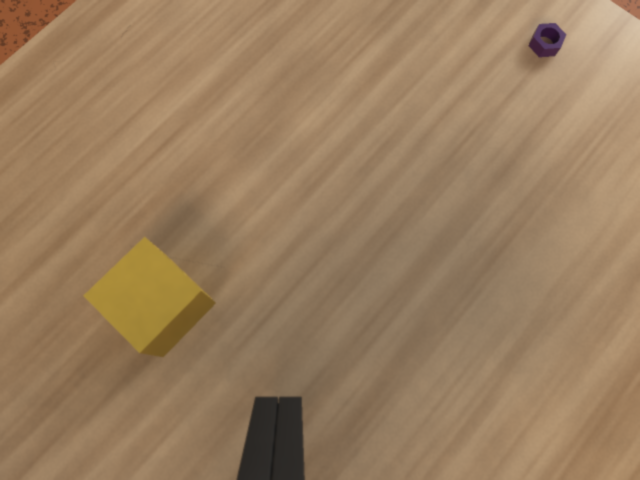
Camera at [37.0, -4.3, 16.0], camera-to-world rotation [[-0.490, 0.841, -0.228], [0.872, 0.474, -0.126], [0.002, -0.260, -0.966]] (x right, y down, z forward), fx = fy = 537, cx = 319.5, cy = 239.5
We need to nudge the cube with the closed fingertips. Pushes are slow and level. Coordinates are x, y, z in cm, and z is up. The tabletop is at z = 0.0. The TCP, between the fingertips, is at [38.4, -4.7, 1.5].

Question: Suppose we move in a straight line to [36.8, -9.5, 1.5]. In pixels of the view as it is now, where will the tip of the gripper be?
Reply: [154, 281]

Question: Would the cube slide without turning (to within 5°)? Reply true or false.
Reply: false
